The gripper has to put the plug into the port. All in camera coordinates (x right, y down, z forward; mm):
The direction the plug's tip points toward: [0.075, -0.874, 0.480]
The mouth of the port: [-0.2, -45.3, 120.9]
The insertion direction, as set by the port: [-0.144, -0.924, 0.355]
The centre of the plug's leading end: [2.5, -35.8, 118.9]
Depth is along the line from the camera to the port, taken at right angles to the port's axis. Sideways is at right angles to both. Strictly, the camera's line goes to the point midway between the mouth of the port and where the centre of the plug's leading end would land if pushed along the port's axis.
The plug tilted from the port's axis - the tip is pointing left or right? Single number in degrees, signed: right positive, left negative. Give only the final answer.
11.4
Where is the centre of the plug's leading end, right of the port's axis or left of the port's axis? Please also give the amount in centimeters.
right, 0.11 cm
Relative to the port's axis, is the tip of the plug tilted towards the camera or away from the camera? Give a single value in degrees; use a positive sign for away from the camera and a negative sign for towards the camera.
9.5
